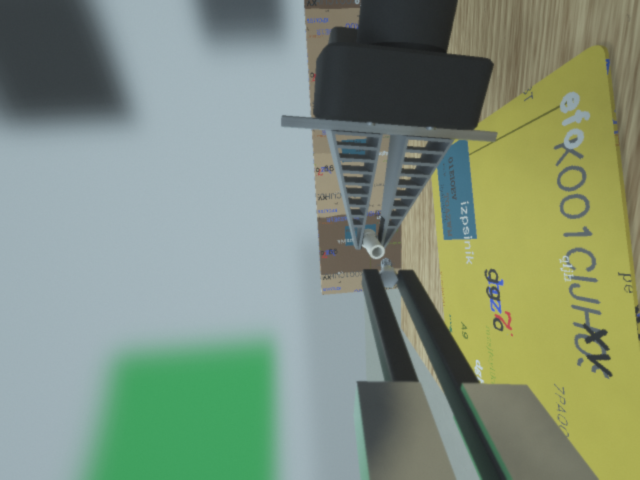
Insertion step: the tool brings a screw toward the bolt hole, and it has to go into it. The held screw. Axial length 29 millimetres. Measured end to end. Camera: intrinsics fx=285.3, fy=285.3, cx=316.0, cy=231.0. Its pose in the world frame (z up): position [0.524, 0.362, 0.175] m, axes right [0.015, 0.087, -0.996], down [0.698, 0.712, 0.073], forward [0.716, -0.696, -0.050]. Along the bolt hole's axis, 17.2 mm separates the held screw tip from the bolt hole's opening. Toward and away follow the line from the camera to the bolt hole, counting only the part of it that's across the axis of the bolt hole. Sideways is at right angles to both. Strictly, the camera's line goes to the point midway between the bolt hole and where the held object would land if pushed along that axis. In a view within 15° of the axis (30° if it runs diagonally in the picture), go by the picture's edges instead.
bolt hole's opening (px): (377, 252)
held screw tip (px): (386, 262)
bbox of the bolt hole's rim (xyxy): [371, 247, 382, 256]
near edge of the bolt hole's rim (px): (374, 248)
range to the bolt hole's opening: 19.2 cm
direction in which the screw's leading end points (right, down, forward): [0.19, -0.18, 0.96]
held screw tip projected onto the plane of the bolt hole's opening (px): (377, 249)
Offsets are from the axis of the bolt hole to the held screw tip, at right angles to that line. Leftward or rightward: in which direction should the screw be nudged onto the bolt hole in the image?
Leftward
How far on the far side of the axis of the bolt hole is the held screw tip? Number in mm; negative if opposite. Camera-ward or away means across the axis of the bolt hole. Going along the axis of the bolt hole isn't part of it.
-1.3
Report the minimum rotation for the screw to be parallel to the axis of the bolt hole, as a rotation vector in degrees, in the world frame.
[-15, -7, -13]
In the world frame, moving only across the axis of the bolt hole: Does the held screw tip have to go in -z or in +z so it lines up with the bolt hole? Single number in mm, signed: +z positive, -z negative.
0.1
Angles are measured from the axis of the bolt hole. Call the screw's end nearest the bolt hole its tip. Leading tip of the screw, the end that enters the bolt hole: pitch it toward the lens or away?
Toward the lens
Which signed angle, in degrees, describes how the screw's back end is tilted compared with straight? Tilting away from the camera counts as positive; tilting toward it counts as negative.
-20°
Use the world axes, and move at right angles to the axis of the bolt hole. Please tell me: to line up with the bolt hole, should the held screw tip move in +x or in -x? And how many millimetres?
+x, 1.5 mm
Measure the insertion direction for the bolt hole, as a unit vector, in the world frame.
[0.38, -0.92, 0.03]
